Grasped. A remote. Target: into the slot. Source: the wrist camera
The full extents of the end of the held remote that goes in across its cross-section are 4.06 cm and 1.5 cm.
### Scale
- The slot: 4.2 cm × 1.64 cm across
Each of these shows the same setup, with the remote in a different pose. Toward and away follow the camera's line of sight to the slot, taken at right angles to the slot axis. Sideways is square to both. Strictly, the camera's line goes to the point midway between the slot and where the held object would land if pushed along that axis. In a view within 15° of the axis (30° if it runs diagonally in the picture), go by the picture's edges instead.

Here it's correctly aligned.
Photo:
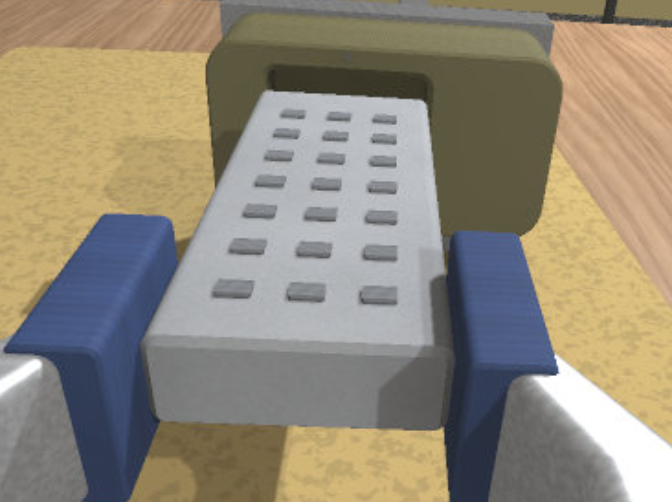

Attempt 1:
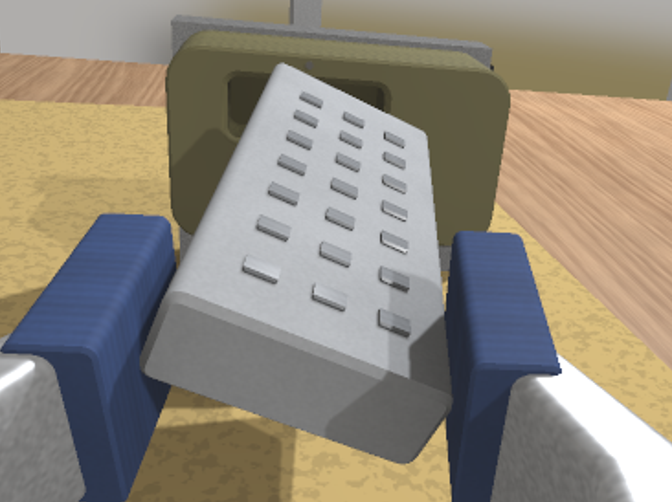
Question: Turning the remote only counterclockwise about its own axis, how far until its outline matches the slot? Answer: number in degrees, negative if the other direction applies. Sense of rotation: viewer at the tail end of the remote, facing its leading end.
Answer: 21

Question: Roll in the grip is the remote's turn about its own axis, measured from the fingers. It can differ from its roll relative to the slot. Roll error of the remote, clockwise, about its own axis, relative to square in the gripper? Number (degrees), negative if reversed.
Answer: 23

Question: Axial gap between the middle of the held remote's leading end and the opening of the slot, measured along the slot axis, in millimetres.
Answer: Hard to tell from nearly end-on: probably 15 to 36 mm. A look from the side would settle it.

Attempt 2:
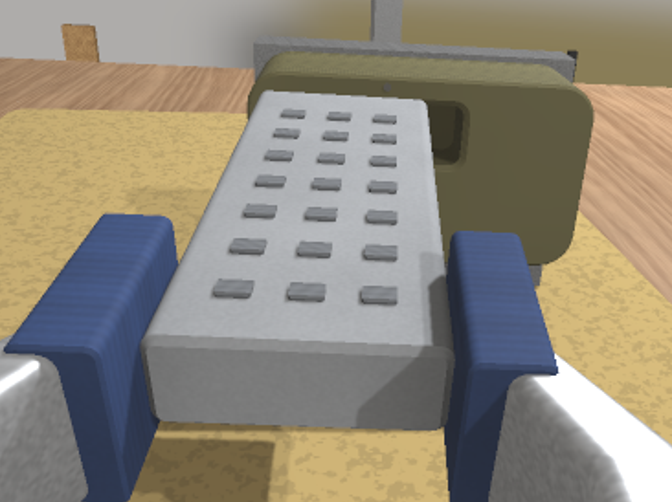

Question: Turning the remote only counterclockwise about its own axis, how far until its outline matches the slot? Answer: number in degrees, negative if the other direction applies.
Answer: 0

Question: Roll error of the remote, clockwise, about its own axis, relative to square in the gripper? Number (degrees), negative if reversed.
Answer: 0
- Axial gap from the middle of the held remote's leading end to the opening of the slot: 13 mm

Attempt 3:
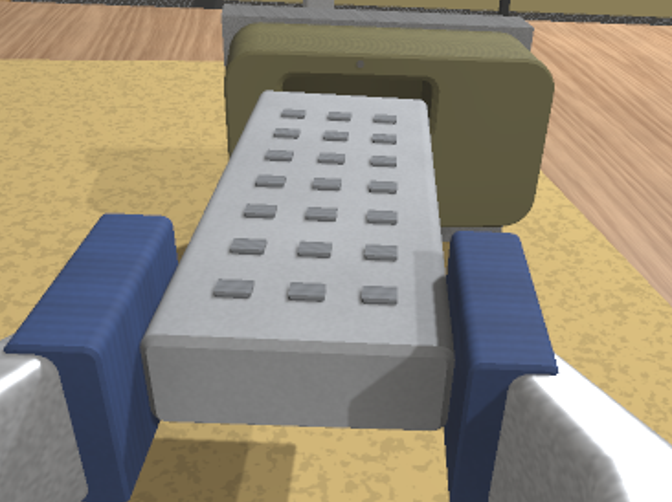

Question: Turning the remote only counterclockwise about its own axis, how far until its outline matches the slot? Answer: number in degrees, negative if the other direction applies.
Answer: 0

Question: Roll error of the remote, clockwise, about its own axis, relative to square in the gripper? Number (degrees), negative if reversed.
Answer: 0
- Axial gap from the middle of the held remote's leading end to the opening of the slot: 25 mm

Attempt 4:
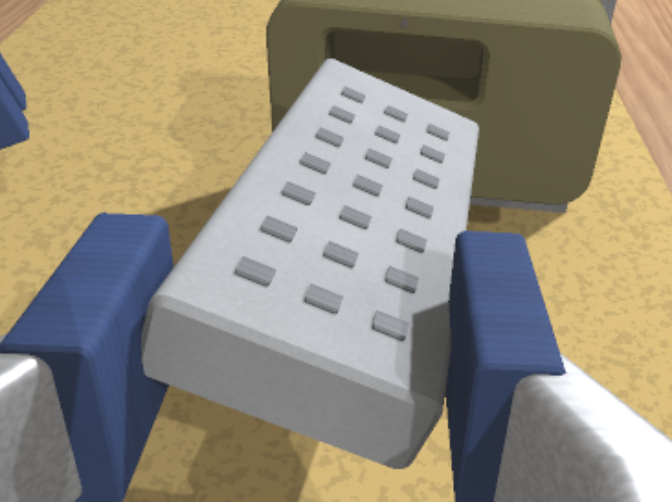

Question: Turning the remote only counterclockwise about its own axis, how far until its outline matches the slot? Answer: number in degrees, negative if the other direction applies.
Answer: 18

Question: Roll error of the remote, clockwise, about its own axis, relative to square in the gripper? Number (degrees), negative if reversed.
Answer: 18
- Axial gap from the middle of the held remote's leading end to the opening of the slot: 22 mm

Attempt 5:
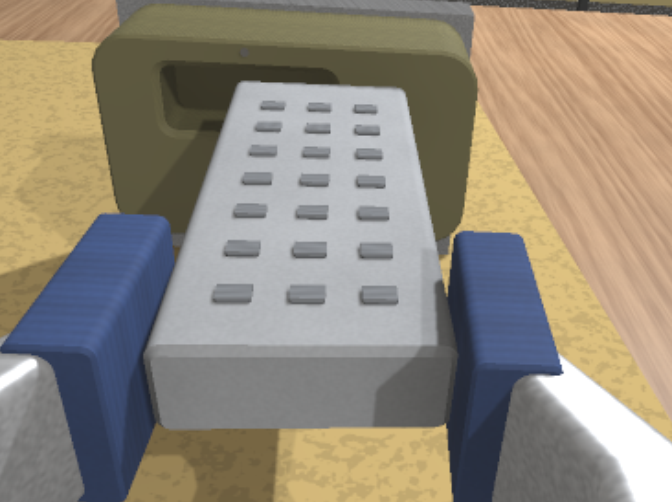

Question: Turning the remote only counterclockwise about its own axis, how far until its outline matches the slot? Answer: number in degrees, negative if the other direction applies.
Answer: 0

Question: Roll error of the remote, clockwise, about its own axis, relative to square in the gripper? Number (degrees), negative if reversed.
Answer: 0
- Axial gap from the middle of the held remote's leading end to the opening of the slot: 3 mm

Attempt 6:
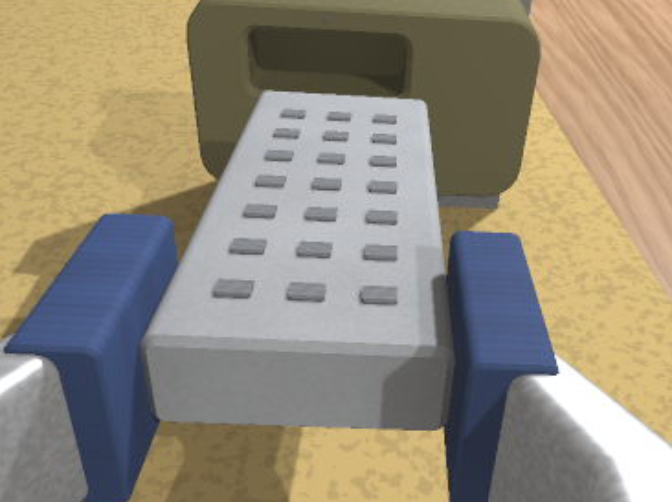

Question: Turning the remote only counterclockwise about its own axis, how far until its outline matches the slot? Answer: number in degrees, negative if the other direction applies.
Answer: 0

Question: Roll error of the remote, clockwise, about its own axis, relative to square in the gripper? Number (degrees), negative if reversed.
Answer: 0
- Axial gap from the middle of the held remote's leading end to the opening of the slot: 22 mm

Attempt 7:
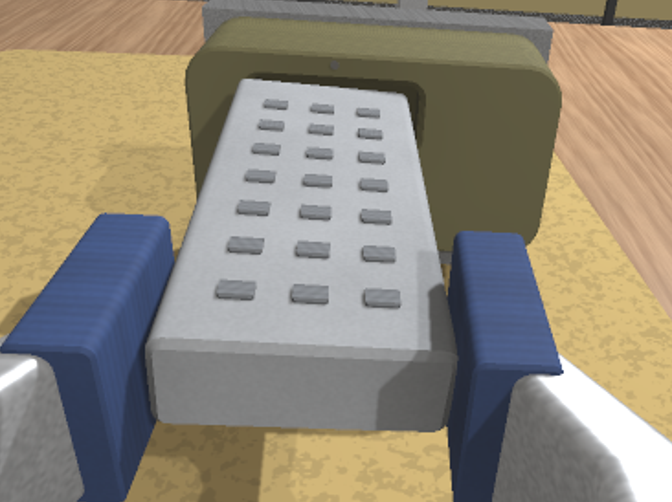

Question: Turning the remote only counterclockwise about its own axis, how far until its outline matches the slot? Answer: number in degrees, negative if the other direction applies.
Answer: 3

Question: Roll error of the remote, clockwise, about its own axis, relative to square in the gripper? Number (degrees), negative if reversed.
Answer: 3
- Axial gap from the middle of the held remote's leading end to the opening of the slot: 3 mm
